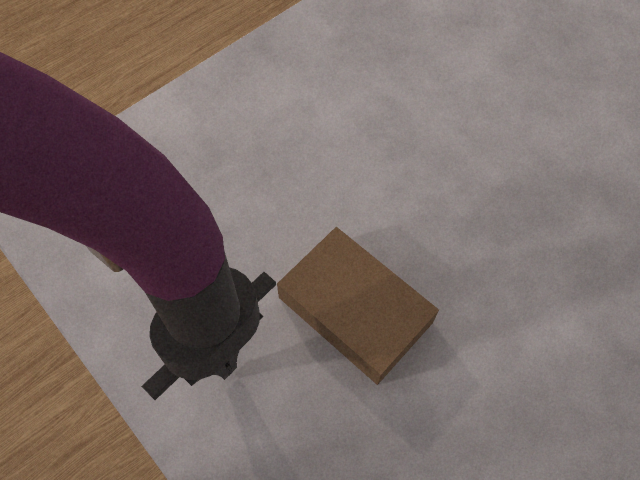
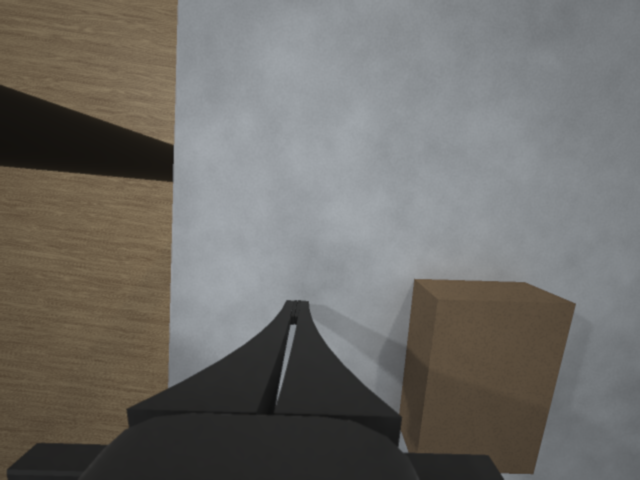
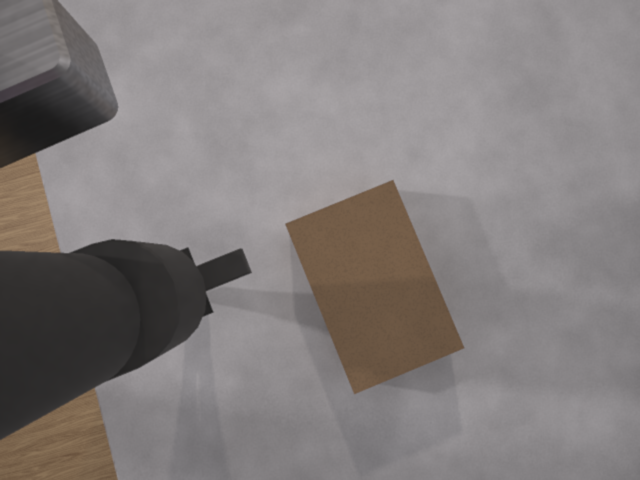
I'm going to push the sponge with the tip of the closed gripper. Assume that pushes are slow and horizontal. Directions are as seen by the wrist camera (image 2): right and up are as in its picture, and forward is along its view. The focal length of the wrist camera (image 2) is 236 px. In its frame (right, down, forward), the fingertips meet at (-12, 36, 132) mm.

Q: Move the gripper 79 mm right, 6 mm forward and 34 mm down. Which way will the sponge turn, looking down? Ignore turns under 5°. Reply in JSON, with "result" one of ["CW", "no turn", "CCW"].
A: {"result": "no turn"}
